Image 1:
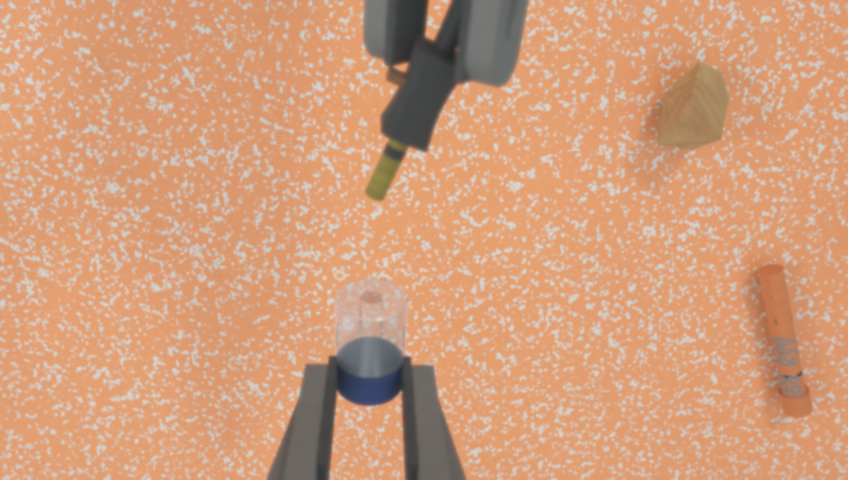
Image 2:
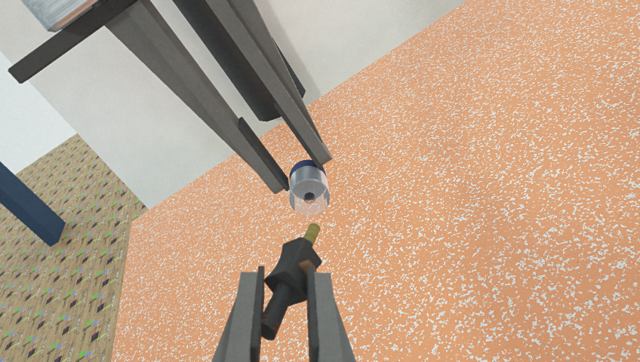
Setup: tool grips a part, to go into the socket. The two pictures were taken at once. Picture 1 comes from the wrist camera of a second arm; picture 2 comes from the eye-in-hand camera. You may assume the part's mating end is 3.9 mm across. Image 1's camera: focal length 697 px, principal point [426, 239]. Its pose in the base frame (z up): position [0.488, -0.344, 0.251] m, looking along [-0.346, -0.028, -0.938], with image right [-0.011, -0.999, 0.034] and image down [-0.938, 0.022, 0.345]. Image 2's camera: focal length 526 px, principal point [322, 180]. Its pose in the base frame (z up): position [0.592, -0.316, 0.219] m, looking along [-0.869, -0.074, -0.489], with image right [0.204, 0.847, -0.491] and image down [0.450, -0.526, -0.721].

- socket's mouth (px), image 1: [371, 297]
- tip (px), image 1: [374, 195]
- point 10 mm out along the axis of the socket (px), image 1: [372, 255]
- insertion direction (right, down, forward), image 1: [-0.06, 0.86, 0.51]
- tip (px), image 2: [314, 227]
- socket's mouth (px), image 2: [309, 198]
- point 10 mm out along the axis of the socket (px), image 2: [310, 209]
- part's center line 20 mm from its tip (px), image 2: [295, 267]
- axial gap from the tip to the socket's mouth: 22.2 mm
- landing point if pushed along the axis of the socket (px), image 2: [311, 201]
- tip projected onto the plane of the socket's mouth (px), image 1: [371, 292]

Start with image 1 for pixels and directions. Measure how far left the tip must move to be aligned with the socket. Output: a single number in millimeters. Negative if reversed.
0.0

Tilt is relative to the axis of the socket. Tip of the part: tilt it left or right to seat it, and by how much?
Right by 21°

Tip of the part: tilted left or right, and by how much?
Left by 21°

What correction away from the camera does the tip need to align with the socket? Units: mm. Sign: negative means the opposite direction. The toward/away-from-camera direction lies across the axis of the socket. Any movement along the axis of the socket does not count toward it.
-1.6

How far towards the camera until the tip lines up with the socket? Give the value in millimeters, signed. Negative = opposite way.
1.6

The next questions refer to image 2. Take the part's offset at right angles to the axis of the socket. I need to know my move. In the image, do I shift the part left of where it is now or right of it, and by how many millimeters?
Left of it, 0.7 mm

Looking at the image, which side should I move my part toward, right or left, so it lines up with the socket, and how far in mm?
Left, 0.7 mm
